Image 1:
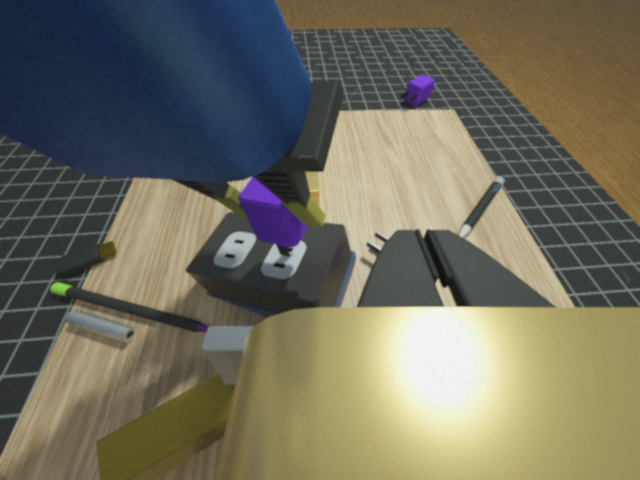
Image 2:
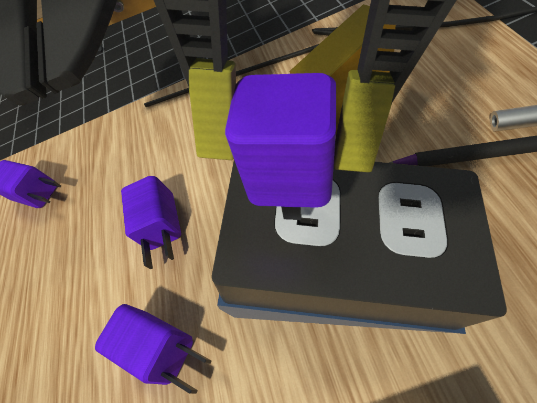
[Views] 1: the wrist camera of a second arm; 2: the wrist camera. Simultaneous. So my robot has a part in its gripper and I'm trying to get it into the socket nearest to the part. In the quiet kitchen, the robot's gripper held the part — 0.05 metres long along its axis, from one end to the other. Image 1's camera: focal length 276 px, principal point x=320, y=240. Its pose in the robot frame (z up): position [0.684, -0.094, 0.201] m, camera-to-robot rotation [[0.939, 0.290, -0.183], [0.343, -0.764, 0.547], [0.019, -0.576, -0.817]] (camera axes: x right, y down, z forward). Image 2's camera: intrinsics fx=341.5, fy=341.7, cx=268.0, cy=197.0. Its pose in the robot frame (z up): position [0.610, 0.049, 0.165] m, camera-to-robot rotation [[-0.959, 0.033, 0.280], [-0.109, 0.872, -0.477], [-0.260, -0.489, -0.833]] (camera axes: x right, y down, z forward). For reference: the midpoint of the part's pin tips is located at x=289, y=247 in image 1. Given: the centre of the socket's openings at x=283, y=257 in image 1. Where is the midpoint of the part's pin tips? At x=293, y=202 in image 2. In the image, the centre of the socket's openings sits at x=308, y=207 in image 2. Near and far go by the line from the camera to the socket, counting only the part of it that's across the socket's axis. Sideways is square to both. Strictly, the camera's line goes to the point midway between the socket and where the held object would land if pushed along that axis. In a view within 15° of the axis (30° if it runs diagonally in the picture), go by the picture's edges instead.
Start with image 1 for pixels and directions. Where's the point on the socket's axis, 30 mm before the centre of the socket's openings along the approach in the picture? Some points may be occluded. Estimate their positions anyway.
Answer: x=265, y=226

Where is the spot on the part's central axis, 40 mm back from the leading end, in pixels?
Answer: x=273, y=200

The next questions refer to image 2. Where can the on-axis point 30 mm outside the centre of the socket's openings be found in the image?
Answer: x=318, y=163

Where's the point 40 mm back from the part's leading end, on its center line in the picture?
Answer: x=284, y=129

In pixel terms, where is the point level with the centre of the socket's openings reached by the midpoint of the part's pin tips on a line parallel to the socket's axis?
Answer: x=292, y=212

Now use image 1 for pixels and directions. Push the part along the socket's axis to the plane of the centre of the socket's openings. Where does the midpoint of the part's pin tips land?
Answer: x=293, y=254

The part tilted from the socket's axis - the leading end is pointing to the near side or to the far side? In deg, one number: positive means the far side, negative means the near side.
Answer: 6

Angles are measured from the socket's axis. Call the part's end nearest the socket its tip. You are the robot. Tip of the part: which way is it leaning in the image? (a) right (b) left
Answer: b

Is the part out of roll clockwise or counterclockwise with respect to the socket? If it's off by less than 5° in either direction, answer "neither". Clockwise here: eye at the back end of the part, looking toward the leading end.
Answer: neither

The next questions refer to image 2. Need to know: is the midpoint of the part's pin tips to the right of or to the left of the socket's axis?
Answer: left

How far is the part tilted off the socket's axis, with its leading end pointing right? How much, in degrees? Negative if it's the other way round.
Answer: 8

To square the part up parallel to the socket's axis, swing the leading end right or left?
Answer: left
